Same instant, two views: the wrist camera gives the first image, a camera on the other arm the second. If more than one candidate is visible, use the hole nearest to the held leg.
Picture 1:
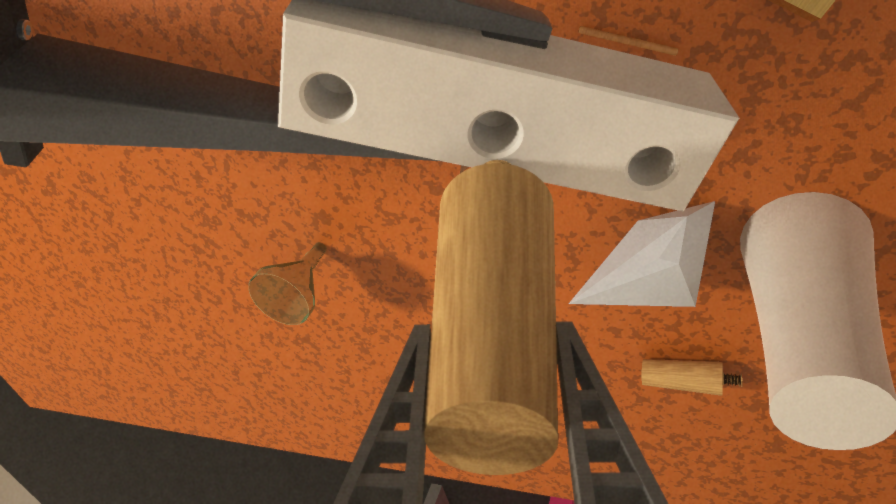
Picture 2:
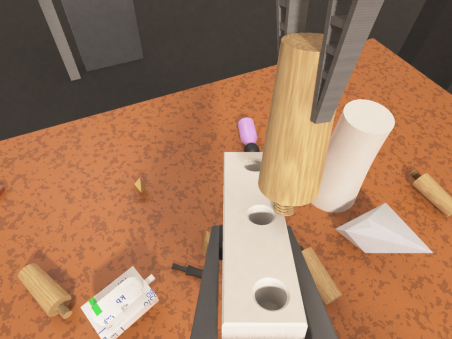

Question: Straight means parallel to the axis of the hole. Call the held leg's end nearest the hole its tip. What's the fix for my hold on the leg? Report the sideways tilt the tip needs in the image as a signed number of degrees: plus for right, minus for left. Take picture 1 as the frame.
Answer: -2.4°
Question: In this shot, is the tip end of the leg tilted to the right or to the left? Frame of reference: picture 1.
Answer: It's tilted to the right.
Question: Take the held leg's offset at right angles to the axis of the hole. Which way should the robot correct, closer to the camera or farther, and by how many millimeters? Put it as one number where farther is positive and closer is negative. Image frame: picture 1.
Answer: -10.9 mm
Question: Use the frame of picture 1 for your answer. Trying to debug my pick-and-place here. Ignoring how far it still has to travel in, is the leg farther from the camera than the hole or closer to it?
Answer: Farther
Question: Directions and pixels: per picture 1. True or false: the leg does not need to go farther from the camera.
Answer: True
